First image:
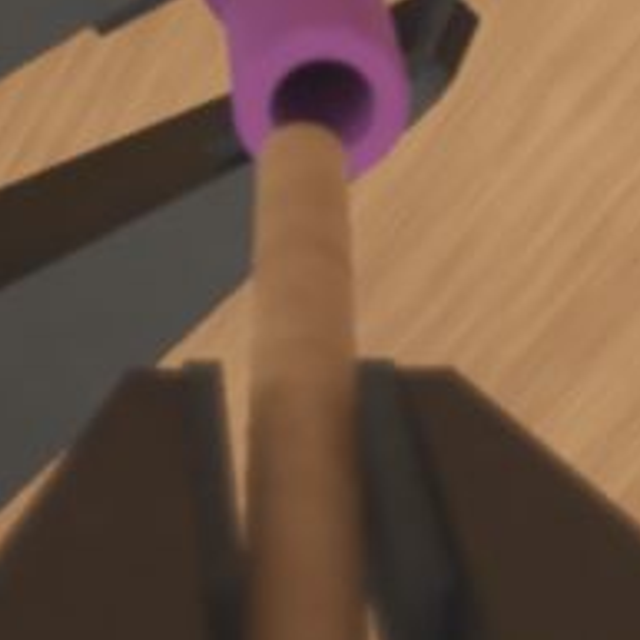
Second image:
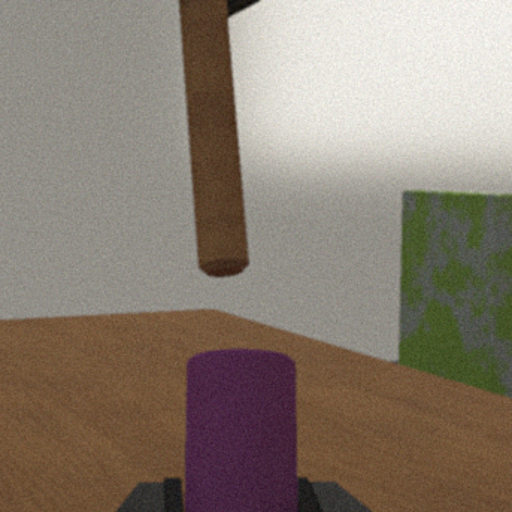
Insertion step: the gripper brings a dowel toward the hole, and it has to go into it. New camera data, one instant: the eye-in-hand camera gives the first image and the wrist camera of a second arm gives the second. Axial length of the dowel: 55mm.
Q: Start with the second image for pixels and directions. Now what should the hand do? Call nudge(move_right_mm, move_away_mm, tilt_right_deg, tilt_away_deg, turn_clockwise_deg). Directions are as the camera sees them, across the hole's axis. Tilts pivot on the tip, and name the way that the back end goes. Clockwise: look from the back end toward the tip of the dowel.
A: nudge(1.5, 1.0, 5, 2, 0)
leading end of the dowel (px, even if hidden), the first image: (302,160)
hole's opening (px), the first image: (322,107)
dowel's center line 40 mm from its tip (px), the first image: (304,587)
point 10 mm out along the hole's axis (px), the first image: (338,189)
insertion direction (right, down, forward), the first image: [-0.03, -0.35, 0.94]
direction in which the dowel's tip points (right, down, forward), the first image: [0.04, -0.31, 0.95]
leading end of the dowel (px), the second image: (224,272)
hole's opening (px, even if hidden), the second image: (241,359)
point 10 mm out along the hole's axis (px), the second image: (241,253)
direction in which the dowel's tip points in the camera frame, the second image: [0.06, 0.96, -0.27]
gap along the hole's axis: 7.9 mm
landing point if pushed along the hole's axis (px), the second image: (223,356)
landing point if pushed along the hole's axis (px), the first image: (292,97)
